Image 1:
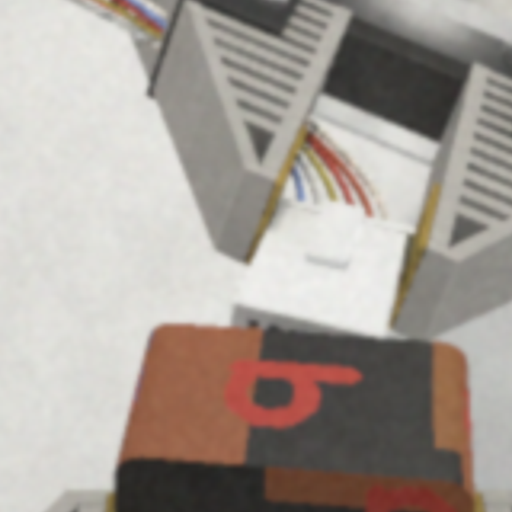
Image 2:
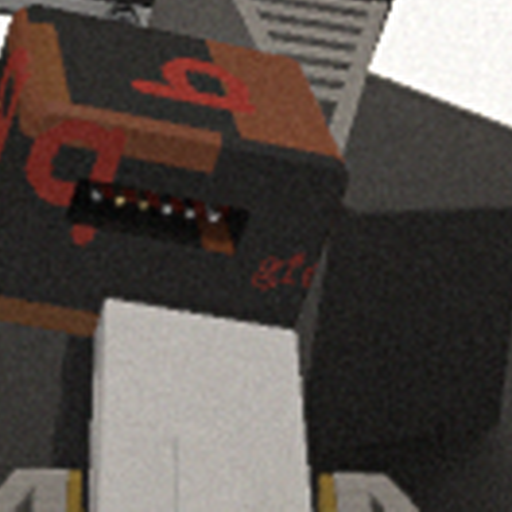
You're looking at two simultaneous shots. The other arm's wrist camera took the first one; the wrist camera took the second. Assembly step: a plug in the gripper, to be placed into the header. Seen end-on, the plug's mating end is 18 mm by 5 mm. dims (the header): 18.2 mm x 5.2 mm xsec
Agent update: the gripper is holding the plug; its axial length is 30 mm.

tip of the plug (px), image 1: [304, 337]
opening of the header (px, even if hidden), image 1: [317, 401]
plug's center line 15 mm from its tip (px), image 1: [324, 279]
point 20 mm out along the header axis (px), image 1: [327, 280]
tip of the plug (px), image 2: [195, 331]
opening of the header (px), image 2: [157, 216]
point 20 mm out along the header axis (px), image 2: [195, 357]
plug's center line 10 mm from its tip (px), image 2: [197, 425]
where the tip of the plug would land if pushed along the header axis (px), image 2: [171, 243]
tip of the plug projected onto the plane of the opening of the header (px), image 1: [295, 419]

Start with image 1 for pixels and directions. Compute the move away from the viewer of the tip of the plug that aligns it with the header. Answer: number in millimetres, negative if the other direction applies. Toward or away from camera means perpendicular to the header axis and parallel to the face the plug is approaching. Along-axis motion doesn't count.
-2.8

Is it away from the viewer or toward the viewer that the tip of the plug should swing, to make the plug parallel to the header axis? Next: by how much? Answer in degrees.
11 deg away

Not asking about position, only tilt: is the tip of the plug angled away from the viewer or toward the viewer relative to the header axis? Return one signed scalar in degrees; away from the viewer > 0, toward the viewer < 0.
-11

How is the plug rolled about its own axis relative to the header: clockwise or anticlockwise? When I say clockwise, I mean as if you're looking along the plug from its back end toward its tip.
anticlockwise

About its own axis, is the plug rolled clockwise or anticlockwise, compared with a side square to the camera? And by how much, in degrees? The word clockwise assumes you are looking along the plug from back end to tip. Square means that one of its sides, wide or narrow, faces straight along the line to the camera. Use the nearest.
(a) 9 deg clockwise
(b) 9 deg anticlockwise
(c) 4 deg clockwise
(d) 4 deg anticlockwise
a

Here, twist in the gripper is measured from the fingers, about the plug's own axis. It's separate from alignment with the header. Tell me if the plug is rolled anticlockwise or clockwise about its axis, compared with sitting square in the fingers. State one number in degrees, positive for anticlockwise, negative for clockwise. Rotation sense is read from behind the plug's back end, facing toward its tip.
-12

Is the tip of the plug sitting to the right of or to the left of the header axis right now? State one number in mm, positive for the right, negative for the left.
-2.1

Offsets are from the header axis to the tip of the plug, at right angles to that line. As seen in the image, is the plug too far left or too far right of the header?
Too far left

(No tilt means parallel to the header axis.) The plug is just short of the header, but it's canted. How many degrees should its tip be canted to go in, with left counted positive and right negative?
-7°

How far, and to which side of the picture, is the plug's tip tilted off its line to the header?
7° to the left
